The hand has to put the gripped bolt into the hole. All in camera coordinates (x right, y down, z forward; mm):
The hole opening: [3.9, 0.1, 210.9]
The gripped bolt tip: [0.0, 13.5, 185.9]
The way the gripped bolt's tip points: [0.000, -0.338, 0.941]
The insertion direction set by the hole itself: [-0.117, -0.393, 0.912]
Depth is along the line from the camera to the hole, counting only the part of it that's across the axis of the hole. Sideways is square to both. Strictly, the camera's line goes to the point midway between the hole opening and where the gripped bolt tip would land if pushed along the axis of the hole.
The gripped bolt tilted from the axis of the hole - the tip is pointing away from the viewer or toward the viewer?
away
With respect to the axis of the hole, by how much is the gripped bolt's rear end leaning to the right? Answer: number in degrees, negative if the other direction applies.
-5.5
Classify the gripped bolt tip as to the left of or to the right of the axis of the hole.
left
